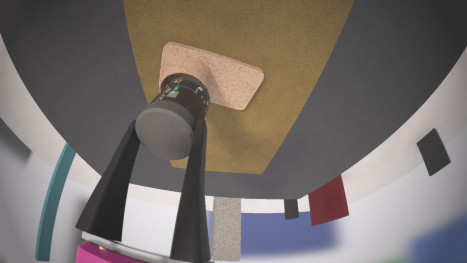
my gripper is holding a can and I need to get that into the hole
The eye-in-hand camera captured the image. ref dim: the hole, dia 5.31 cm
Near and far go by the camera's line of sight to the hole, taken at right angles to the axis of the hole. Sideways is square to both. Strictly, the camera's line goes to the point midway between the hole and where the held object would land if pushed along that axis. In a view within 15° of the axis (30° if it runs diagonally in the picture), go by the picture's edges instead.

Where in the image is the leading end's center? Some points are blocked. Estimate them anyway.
[187, 98]
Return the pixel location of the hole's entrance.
[183, 92]
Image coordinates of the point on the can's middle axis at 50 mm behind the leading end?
[170, 125]
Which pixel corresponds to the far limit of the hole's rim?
[179, 108]
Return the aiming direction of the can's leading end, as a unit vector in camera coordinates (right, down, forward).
[0.06, -0.59, 0.80]
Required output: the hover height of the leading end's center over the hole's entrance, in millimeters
8 mm
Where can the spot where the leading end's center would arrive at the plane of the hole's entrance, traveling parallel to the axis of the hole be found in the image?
[188, 93]
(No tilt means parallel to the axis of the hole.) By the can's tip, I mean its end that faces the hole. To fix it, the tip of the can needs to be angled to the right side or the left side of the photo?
It needs to be angled to the left side.
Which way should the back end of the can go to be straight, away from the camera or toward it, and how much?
Away from the camera, 15 degrees.
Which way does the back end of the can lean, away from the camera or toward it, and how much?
Toward the camera, 15 degrees.
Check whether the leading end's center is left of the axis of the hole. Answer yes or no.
no
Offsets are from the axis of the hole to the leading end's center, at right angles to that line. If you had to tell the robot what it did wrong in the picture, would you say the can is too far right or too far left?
I'd say it's too far right.
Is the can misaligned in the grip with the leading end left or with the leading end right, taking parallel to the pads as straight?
right
